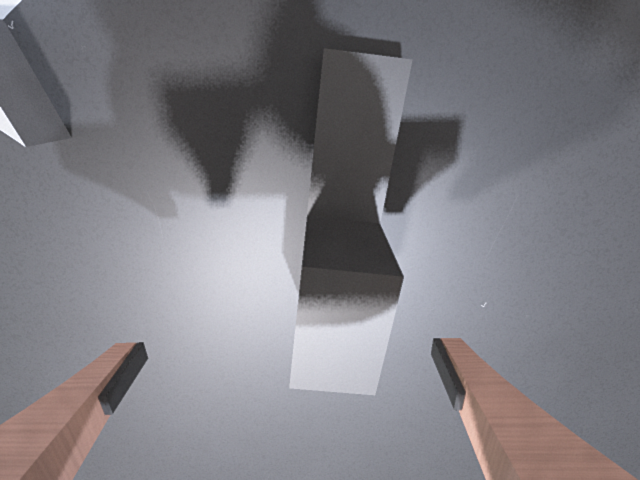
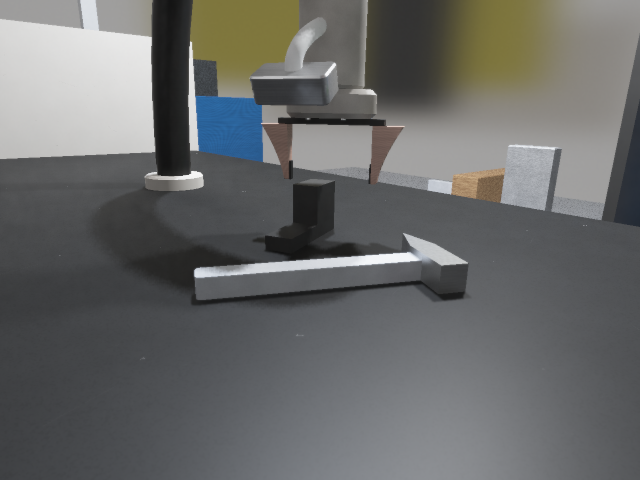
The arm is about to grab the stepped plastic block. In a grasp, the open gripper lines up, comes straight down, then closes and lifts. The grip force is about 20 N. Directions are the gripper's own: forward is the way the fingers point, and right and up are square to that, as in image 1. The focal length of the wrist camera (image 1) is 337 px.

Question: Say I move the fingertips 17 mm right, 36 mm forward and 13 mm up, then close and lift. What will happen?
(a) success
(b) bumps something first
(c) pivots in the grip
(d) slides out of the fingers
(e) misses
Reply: a

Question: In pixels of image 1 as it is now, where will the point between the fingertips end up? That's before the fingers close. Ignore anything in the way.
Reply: (342, 248)
